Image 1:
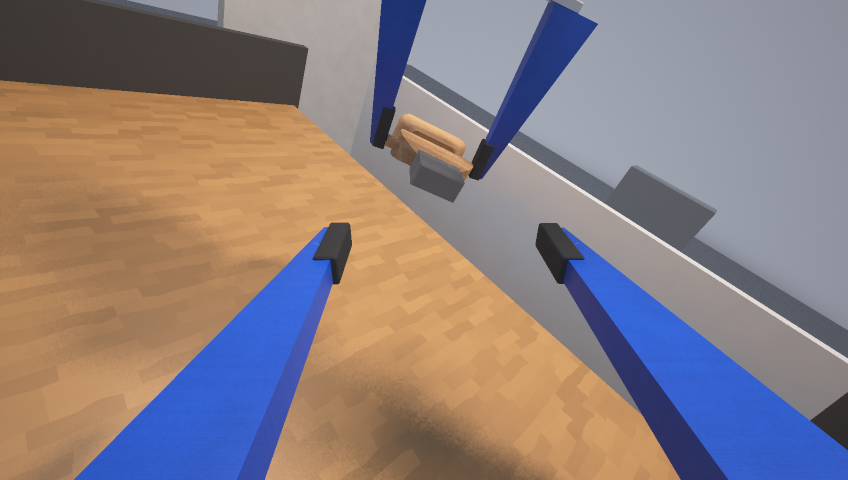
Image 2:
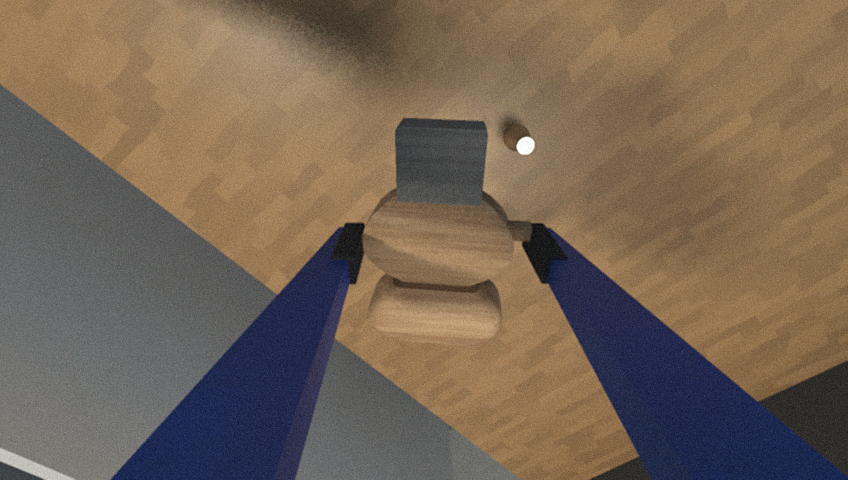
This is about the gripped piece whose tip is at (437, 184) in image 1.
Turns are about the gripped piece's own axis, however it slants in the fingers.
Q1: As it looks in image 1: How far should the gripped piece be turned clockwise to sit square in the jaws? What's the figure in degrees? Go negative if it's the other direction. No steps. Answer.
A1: -7
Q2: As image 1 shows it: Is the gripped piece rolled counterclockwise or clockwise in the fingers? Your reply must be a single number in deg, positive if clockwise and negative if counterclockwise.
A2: 7
